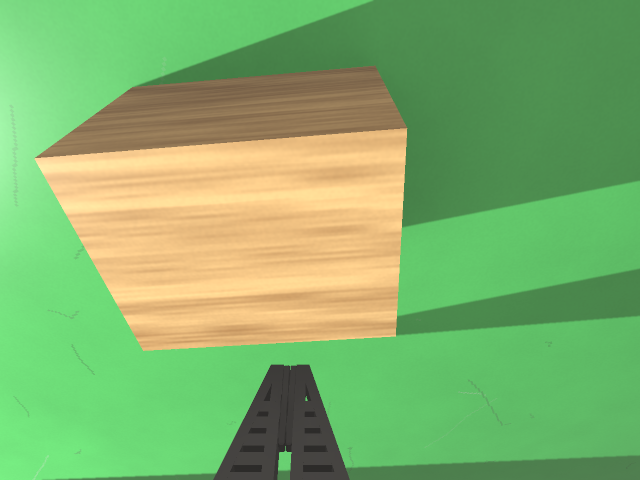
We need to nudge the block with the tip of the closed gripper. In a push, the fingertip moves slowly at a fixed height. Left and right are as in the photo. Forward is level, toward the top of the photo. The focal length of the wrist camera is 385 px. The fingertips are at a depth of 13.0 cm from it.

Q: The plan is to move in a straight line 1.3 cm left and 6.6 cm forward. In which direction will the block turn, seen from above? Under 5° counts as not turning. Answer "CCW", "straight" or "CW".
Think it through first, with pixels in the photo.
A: The push goes from (290, 369) to (221, 201).
In the photo, it goes mostly up.
The center of mass is at (259, 207). Projected to the push's height, it's at (263, 192).
The push's line passes left of the center of mass.
Pushing up, left of the center of mass, turns it clockwise.
Answer: CW

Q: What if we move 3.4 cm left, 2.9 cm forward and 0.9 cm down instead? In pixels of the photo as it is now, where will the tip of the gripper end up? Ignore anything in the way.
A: (179, 287)

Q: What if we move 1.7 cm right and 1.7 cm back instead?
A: (338, 397)
